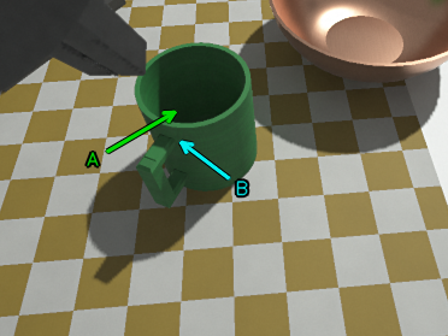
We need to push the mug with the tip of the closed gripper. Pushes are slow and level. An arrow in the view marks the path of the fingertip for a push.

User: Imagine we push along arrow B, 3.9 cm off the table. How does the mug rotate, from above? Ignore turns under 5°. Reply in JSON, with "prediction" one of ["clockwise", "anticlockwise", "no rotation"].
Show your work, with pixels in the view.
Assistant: The push goes from (228, 177) to (181, 142).
In the view, it goes mostly left.
The center of mass is at (200, 130).
The push's line passes below the center of mass.
Pushing left, below the center of mass, turns it clockwise.
Answer: {"prediction": "clockwise"}
